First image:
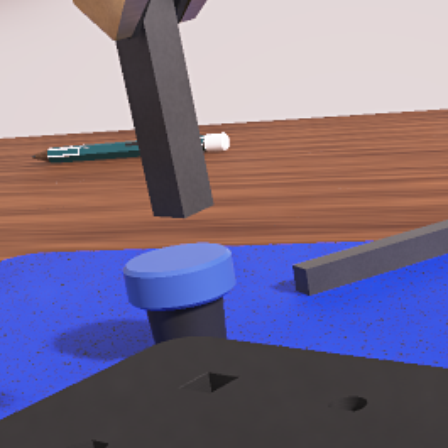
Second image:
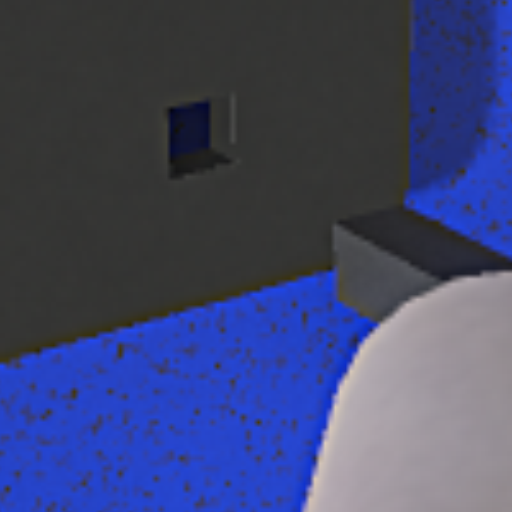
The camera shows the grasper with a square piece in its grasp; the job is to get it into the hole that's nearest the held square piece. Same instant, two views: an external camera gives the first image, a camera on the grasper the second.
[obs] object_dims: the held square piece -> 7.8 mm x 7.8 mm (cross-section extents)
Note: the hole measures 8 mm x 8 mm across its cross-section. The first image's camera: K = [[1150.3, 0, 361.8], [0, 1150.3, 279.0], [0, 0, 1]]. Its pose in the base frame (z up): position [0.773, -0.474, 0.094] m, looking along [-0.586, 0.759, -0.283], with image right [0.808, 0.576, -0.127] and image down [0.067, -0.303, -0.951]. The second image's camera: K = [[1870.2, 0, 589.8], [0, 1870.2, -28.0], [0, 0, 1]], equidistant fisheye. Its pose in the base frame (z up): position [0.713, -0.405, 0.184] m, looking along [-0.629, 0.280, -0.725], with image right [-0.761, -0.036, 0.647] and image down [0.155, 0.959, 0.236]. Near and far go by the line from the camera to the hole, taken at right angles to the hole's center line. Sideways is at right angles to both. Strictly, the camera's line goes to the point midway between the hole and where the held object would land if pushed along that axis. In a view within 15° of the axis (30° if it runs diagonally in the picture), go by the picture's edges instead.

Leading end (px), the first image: [183, 210]
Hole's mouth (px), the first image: [209, 382]
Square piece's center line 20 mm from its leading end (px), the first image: [161, 102]
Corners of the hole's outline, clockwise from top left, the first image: [179, 387], [208, 371], [239, 376], [210, 392]
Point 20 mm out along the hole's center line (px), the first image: [191, 281]
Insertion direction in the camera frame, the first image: [0.13, 0.95, 0.28]
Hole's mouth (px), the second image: [202, 136]
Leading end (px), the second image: [369, 251]
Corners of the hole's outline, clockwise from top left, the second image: [168, 109], [233, 95], [235, 163], [171, 179]
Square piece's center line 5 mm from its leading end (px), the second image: [399, 268]
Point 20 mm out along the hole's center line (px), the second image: [300, 197]
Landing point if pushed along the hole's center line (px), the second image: [197, 143]
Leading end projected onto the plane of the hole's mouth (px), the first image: [214, 381]
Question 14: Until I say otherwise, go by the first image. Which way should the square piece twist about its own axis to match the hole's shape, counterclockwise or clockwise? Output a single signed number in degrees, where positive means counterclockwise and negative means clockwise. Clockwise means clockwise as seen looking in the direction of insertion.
0
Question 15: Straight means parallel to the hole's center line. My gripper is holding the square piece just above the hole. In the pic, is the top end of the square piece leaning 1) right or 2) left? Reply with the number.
2
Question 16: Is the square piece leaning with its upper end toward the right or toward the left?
Its upper end is leaning toward the left.
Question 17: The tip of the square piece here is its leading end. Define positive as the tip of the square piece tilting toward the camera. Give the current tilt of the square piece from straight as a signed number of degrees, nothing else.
-3
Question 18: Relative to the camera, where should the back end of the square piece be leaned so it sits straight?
Away from the camera
